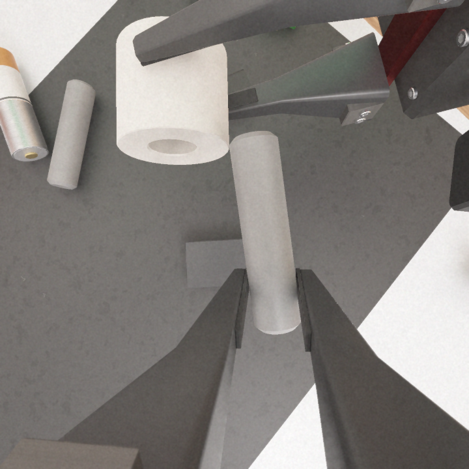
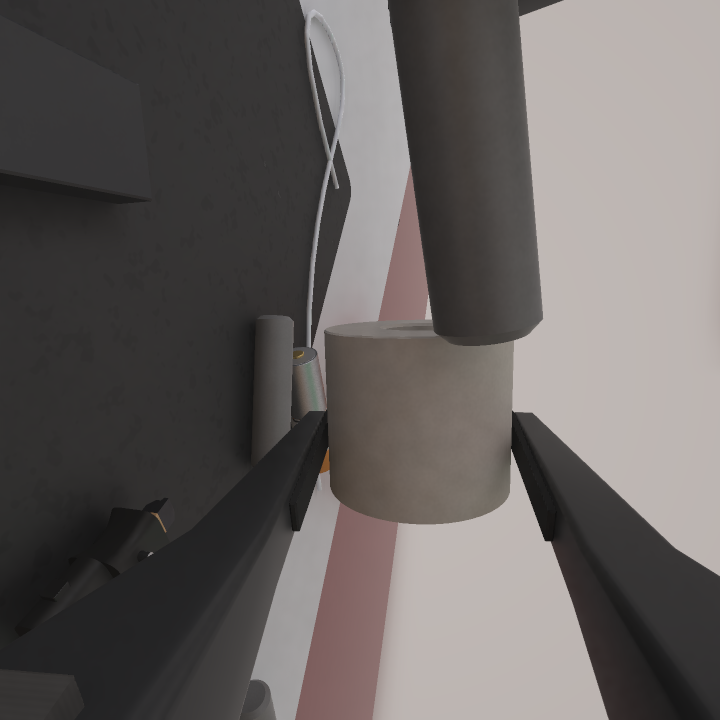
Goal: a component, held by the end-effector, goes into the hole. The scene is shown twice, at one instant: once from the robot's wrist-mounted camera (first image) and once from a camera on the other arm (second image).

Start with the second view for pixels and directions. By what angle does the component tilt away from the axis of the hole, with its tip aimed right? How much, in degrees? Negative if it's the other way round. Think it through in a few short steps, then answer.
Tip at [488, 335]
30 mm back along its center line: [466, 141]
If it were straight, that would be at [491, 142]
The difference has a component of 26.2 px left
At about 6.77 px/mm, that's 26.2 / 6.77 = 3.9 mm
Its tail end leans asin(3.9 / 30) = 7° that way, so its tip points right
Answer: 7

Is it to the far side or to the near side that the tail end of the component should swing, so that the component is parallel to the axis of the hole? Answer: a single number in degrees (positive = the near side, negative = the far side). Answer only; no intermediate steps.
-6

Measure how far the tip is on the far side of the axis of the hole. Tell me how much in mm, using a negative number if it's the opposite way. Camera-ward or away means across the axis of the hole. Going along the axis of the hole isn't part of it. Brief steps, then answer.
The second view: tip at [488, 335], hole at [422, 326]
The first view: tip at [252, 136], hole at [173, 148]
Let g be the gap along the axis, d the offset away from the second view's camera, and s the offset to the right in the second view
s ≈ 12.6 mm
In the second view it looks -1.6 mm out along the axis: 1.0 g + 0.09 d - 0.01 s = -1.6
In the first view it looks 27.7 mm across the axis (right is positive): -0.97 d - 0.24 s = 27.7
Solving: g = 1.4 mm, d = -31.7 mm
Answer: -31.7

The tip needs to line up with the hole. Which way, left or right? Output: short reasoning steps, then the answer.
Tip at [488, 335], hole at [422, 326]
Gap along the axis ≈ 1.3 mm
Pushed straight in, it lands at [487, 342]
Its miss has a component of 63.4 px right
Scale that way ≈ 5.04 px/mm
Offset = 63.4 / 5.04 = 12.6 mm
Answer: Left
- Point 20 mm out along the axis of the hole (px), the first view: [173, 197]
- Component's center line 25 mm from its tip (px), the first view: [262, 206]
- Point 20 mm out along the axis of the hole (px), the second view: [422, 239]
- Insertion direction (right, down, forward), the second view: [0.03, 0.99, 0.16]
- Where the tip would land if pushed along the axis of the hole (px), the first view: [252, 133]

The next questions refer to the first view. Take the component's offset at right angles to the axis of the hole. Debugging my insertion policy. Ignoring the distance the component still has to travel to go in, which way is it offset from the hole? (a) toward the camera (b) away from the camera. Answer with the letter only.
a

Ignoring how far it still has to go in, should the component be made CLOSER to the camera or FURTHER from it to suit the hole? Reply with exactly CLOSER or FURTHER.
FURTHER
